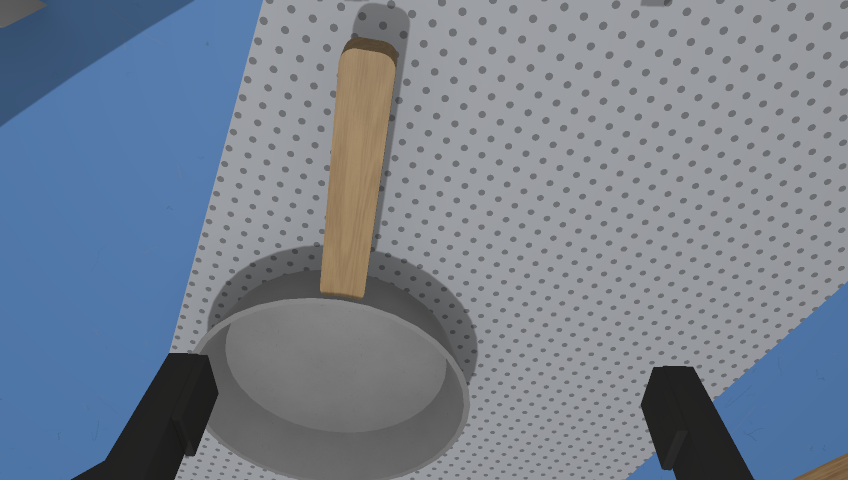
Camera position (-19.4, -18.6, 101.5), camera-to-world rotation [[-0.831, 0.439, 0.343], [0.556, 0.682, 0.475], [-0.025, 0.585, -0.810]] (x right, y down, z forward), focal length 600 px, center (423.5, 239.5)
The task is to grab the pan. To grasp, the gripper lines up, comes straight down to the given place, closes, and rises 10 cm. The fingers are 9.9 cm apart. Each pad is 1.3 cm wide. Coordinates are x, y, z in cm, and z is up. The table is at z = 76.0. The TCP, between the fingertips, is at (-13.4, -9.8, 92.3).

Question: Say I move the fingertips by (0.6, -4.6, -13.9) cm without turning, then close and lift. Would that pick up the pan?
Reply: No.

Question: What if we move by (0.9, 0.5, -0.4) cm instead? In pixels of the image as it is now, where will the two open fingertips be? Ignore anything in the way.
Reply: (206, 385) and (611, 396)

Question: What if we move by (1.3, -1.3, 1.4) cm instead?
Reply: (104, 409) and (579, 422)
